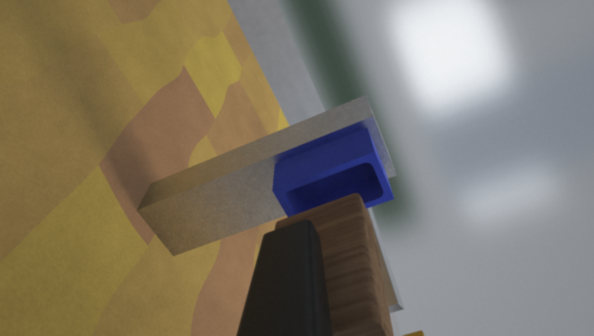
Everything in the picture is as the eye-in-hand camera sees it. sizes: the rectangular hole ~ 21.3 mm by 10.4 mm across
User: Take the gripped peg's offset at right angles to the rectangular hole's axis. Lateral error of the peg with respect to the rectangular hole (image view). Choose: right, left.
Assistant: Left
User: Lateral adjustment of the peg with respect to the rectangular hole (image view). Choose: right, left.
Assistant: Right
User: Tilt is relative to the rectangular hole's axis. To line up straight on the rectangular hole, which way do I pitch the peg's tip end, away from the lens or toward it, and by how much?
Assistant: Toward the lens, 9°
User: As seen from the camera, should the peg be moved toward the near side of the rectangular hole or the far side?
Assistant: near
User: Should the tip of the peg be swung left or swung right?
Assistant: It should be swung left.
